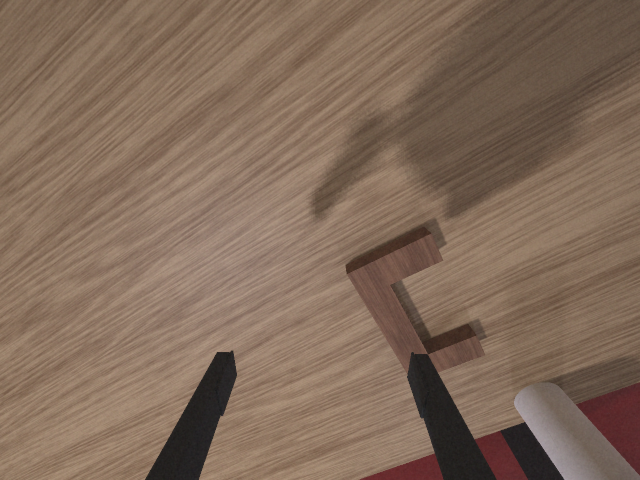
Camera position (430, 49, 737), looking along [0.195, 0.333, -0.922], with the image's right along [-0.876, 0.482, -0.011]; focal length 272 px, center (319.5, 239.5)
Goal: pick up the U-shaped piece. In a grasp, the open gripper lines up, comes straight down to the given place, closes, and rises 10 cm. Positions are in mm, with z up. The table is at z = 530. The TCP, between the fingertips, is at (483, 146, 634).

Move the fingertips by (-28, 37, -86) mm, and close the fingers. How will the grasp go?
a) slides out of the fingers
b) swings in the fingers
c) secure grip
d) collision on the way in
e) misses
e

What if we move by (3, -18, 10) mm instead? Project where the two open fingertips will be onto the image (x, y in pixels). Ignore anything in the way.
(200, 355) and (394, 357)

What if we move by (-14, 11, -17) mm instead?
(275, 342) and (430, 343)

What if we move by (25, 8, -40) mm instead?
(230, 336) and (361, 337)

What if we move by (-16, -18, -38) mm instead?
(258, 283) and (404, 284)

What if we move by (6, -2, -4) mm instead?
(226, 358) and (395, 360)

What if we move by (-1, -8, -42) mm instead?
(248, 301) and (386, 302)

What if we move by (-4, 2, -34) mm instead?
(259, 318) and (400, 319)
